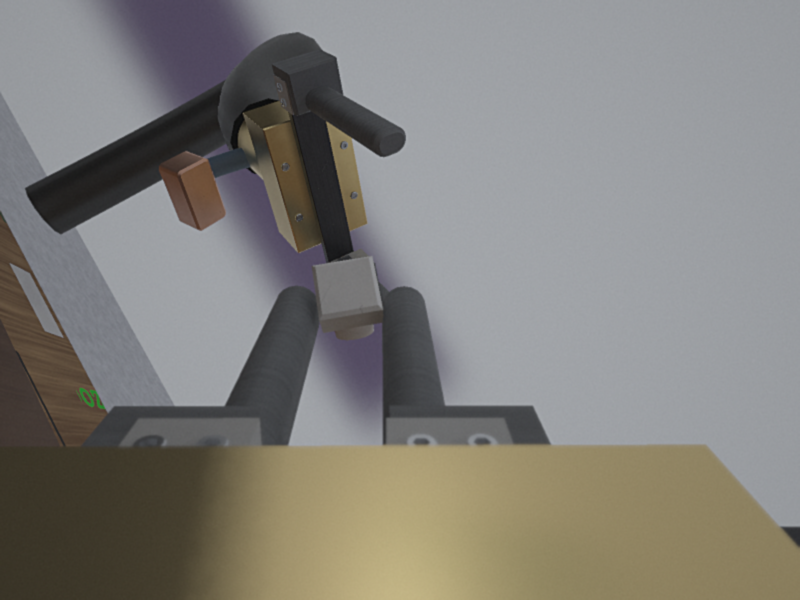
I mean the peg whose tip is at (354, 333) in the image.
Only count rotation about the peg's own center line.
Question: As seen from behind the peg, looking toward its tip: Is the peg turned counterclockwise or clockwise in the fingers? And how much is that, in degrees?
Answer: Counterclockwise, 10 deg

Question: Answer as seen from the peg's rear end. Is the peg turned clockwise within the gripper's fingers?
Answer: No

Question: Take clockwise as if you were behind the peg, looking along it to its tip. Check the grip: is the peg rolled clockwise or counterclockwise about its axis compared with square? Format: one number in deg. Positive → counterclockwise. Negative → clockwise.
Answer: +10

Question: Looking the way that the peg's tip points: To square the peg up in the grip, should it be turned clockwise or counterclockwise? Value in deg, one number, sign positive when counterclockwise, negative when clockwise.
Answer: -10
